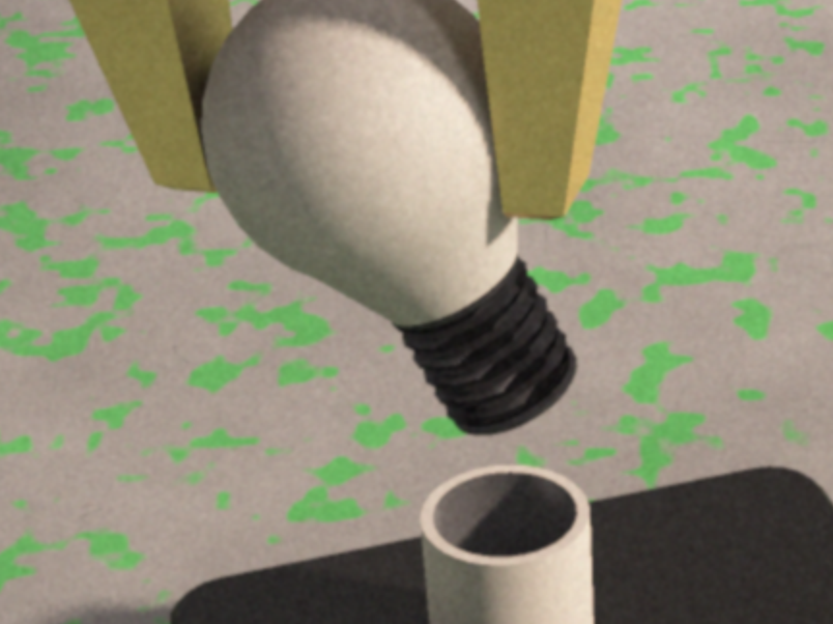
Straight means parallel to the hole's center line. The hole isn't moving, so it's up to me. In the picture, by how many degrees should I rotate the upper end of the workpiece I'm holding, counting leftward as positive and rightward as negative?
-24°
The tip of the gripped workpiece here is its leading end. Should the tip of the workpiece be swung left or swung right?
It should be swung left.
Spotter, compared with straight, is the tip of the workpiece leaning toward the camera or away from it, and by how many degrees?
Toward the camera, 2°
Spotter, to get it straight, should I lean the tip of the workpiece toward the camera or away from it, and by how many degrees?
Away from the camera, 2°
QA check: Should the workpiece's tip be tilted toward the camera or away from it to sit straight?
The tip should be tilted 2° away from the camera.
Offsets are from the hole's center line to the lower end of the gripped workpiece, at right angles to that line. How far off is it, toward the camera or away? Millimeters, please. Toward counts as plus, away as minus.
+2.9 mm
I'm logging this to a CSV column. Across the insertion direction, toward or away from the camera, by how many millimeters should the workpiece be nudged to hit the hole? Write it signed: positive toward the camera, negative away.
-2.9
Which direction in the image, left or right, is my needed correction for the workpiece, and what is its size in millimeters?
Left, 1.8 mm
